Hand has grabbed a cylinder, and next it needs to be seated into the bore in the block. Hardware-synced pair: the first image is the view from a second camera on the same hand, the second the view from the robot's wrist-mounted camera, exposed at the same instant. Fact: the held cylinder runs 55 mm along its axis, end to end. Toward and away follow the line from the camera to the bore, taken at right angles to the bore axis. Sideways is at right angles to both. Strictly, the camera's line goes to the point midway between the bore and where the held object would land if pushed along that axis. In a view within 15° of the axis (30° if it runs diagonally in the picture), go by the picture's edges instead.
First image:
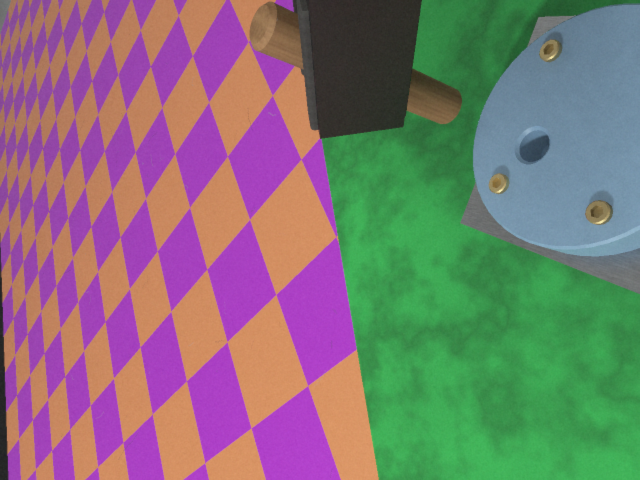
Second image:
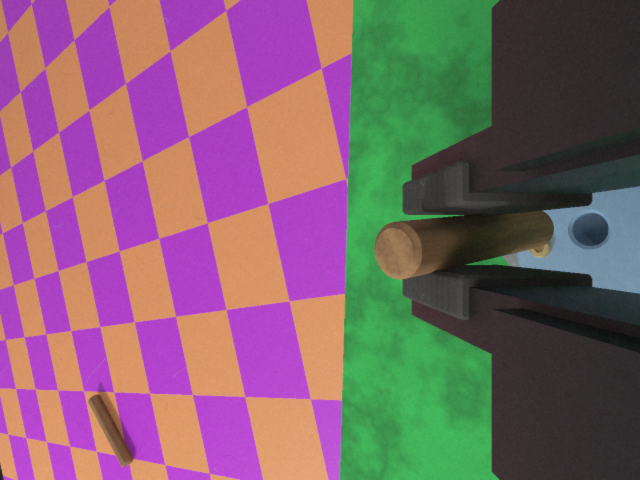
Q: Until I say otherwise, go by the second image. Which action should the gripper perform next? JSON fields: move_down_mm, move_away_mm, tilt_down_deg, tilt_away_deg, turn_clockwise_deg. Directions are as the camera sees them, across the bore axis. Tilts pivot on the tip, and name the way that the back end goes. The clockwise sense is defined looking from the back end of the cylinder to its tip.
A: {"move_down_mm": 1.1, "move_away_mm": -1.1, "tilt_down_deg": -3, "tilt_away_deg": 0, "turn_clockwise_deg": 0}
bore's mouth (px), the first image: (532, 145)
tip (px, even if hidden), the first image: (449, 107)
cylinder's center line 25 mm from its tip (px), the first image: (376, 75)
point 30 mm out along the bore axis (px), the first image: (465, 113)
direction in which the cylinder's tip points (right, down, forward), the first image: [0.79, 0.12, 0.60]
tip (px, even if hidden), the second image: (535, 228)
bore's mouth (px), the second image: (589, 229)
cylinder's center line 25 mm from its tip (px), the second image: (484, 236)
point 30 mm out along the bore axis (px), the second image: (548, 232)
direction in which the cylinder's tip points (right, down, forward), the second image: [0.70, -0.08, 0.71]
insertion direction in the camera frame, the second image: [0.70, -0.03, 0.72]
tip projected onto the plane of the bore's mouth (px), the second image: (584, 225)
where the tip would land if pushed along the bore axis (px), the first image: (527, 144)
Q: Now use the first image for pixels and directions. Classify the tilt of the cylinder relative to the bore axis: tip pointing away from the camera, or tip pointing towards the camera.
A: away
